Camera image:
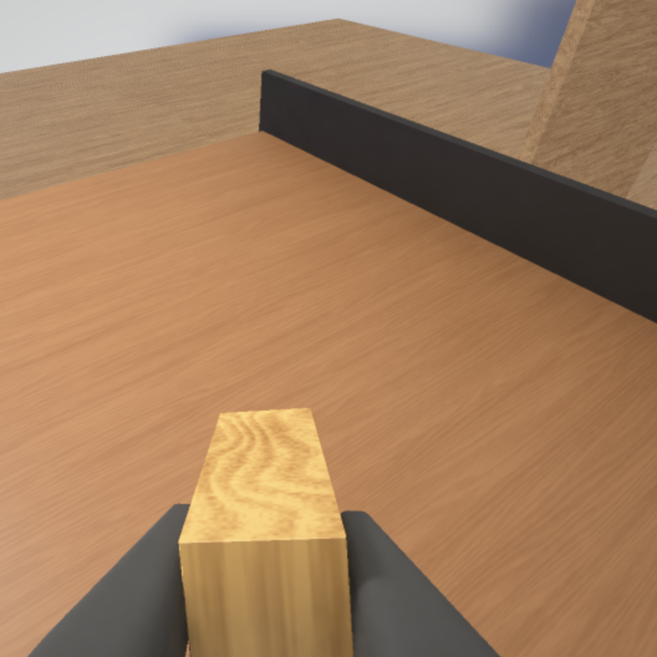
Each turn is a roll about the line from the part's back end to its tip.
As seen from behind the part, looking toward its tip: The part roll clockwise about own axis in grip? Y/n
no
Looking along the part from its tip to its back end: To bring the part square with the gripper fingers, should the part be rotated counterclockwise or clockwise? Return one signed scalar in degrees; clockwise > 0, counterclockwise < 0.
-4.7
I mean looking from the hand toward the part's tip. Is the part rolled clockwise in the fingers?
no
